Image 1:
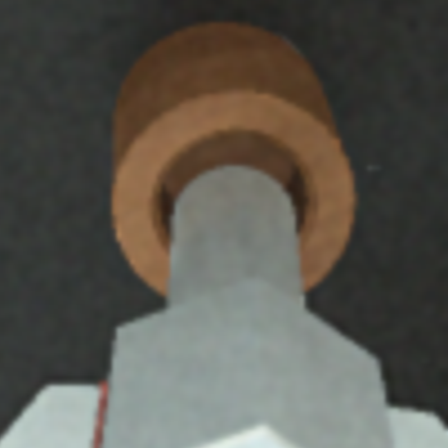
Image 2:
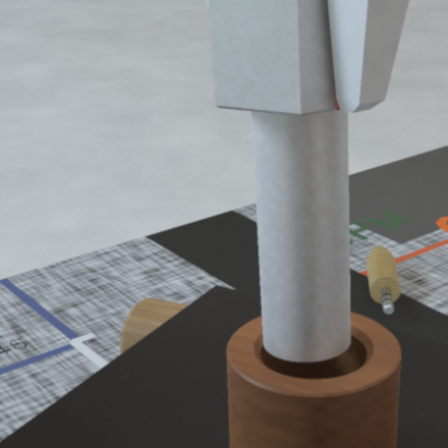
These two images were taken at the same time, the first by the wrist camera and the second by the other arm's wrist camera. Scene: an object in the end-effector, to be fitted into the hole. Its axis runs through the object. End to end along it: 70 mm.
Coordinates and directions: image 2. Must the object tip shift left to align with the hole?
No
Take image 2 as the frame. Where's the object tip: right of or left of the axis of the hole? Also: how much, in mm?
1.2 mm left
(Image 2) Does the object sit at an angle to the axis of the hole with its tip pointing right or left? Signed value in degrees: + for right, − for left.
2.0
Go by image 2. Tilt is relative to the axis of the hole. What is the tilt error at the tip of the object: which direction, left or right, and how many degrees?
Right, 2.0°
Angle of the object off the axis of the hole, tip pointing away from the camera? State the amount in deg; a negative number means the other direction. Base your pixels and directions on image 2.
-2.7
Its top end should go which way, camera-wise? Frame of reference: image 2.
Toward the camera.
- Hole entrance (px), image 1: [234, 207]
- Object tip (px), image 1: [234, 222]
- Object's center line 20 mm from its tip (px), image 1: [235, 297]
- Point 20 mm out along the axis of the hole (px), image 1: [246, 280]
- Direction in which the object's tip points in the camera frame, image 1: [0.06, -0.29, 0.96]
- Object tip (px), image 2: [307, 341]
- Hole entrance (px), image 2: [313, 347]
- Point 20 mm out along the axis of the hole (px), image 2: [314, 242]
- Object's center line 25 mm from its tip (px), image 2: [302, 204]
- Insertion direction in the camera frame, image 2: [0.00, 0.91, 0.42]
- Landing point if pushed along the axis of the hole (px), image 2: [306, 349]
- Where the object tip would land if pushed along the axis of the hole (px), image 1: [233, 217]
